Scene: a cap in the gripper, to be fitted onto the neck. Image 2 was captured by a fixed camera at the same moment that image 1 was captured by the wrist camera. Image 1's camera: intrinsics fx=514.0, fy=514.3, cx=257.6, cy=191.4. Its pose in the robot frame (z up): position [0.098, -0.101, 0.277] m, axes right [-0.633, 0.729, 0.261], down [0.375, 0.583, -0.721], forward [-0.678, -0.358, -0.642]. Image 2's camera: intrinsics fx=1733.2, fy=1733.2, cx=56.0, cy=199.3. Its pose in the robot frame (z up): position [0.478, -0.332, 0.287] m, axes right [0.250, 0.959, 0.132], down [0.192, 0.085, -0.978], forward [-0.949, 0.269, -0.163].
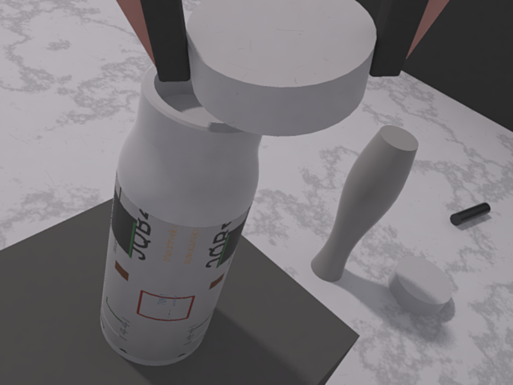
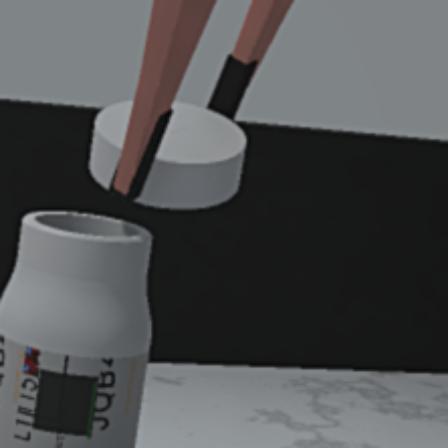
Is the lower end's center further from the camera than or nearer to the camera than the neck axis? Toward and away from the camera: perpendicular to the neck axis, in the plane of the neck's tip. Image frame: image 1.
Nearer
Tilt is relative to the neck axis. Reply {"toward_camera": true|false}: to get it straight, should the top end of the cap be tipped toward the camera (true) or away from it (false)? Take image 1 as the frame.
{"toward_camera": false}
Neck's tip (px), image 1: (208, 90)
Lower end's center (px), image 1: (278, 76)
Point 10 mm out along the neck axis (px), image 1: (215, 60)
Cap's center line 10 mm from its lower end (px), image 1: (280, 43)
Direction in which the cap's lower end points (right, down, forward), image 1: [-0.01, 0.64, 0.77]
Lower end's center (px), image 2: (163, 174)
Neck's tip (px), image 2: (87, 225)
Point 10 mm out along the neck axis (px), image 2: (92, 192)
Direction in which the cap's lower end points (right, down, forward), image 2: [-0.11, 0.89, 0.45]
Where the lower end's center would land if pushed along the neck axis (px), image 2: (155, 231)
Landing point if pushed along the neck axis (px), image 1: (261, 129)
